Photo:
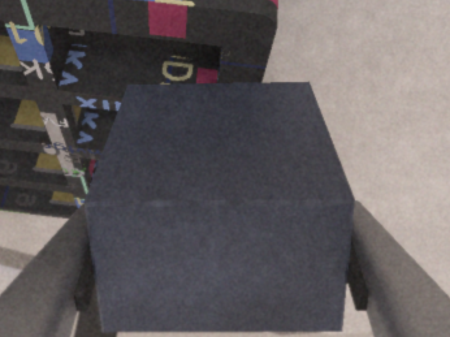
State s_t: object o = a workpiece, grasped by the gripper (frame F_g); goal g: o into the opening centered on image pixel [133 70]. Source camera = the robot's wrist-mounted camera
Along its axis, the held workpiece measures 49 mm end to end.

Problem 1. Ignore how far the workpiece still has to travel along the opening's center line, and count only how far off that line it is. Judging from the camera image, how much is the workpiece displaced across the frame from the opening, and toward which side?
25 mm toward the right
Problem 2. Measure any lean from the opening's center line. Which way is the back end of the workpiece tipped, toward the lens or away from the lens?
Toward the lens
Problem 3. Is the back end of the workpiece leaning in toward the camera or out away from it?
toward
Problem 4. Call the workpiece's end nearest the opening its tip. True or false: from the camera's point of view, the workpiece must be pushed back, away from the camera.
False
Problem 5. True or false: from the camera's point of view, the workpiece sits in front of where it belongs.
False
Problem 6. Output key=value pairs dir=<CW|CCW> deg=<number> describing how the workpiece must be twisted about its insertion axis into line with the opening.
dir=CW deg=7
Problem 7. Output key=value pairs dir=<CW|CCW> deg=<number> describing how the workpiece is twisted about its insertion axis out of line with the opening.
dir=CCW deg=7
